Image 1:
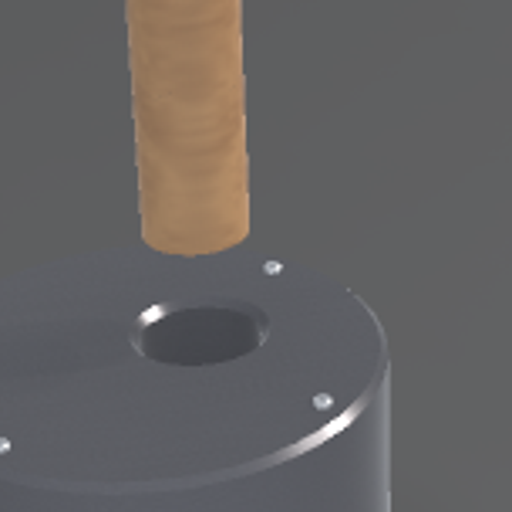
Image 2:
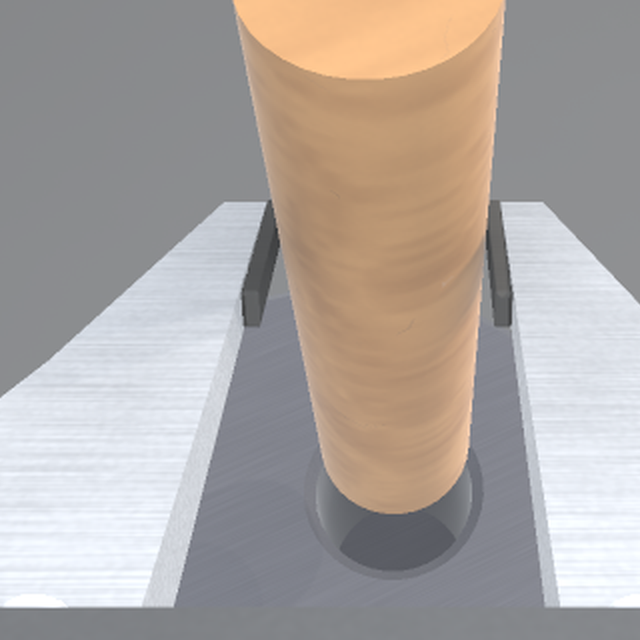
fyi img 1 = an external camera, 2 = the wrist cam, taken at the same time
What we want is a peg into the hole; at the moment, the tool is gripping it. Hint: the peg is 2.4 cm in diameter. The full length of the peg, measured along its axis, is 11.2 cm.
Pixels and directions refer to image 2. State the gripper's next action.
It's lined up and straight, so push it straight in.
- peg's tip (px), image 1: (195, 229)
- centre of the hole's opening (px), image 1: (199, 329)
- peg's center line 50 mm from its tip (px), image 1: (183, 12)
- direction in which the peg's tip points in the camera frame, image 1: [0.10, 0.78, 0.62]
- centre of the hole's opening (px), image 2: (393, 488)
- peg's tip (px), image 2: (394, 440)
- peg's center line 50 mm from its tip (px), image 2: (387, 298)
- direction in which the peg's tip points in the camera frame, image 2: [0.00, 0.56, 0.83]
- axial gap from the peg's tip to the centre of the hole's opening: 25.4 mm
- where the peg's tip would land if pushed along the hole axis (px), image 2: (398, 492)
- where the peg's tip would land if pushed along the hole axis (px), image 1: (201, 331)
